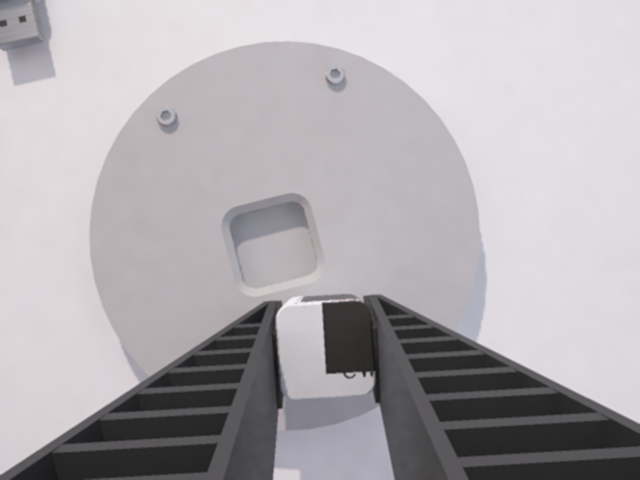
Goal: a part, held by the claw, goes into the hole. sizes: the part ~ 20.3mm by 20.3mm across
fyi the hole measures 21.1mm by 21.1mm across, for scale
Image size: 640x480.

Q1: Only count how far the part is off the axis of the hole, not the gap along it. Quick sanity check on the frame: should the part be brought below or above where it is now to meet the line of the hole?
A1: Above
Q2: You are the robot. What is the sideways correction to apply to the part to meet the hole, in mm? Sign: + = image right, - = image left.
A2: -13.9 mm
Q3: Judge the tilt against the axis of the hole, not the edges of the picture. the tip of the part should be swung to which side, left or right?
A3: left
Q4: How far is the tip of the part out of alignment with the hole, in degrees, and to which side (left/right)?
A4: 2 degrees, right
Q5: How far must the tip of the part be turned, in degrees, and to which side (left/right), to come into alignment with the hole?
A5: 2 degrees, left
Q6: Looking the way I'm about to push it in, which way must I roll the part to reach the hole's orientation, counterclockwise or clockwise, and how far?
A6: Counterclockwise, 11°.
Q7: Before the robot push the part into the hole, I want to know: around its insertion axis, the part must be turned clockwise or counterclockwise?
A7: Counterclockwise
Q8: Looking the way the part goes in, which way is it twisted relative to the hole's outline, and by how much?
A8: Clockwise, 11°
